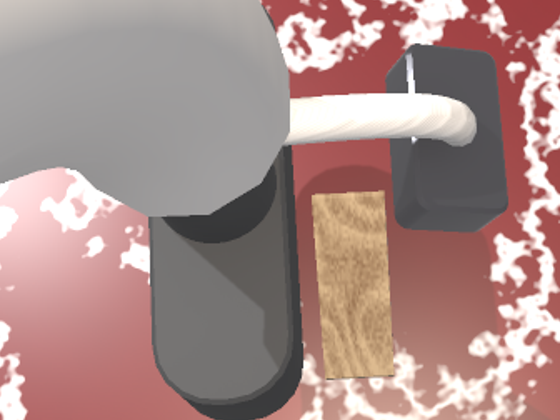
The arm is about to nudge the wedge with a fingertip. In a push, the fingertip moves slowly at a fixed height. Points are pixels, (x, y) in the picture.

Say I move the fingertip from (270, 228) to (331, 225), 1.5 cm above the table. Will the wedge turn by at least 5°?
Yes.
